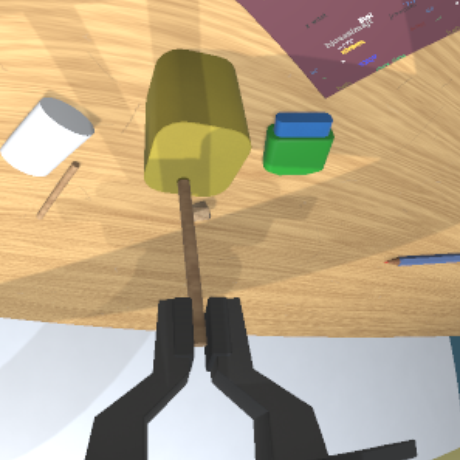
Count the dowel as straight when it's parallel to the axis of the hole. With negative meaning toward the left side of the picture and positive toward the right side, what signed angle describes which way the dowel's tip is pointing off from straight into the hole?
-3°
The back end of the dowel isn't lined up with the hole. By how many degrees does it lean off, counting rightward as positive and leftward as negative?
+3°
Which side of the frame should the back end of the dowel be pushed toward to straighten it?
Left
